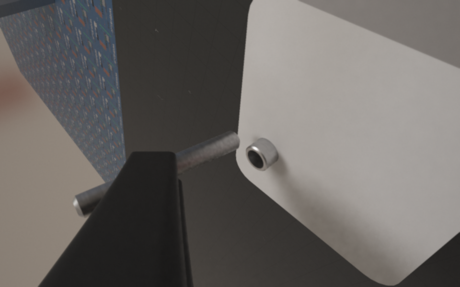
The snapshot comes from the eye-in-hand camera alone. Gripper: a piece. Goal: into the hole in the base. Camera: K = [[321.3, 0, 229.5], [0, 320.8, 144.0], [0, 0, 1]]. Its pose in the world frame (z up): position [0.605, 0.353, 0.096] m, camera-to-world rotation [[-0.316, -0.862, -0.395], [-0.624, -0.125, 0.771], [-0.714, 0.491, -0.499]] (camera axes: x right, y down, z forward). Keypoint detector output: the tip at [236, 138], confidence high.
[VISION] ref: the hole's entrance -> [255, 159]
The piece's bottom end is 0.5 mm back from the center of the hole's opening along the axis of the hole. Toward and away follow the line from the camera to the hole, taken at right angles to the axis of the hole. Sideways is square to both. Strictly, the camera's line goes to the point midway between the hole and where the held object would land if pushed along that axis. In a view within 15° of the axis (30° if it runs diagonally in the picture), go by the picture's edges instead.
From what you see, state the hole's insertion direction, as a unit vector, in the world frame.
[0.00, 0.00, -1.00]

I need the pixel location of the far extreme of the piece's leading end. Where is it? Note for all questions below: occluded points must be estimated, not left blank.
[233, 140]

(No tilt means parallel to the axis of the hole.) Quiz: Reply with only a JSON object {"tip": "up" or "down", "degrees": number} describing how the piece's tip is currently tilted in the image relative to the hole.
{"tip": "down", "degrees": 10}

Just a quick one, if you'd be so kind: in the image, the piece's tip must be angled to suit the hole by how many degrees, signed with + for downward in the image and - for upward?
-10°

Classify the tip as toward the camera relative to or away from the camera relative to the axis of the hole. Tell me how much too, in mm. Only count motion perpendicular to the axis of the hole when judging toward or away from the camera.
Away, 1.3 mm

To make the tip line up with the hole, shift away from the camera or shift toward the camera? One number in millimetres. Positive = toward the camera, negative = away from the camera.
1.3

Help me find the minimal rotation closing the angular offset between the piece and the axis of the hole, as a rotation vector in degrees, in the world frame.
[8, -7, 0]

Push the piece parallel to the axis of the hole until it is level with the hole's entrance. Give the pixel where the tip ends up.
[237, 138]

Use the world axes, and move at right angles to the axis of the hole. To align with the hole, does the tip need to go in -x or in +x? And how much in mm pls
-x, 7.1 mm

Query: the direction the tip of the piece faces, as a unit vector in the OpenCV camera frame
[0.82, -0.36, 0.44]

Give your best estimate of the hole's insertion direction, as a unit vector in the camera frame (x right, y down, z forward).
[0.71, -0.49, 0.50]

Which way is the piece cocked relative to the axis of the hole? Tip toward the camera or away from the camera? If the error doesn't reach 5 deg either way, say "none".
none

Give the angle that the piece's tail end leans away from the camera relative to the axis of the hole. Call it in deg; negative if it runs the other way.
3
